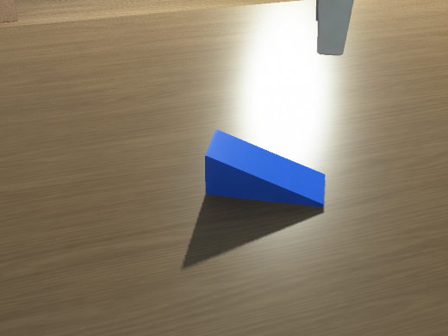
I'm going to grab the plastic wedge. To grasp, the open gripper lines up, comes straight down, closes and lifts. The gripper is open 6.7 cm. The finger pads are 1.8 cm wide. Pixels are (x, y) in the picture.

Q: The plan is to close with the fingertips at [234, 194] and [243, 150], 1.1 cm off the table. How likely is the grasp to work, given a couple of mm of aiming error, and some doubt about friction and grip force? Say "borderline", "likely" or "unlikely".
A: likely
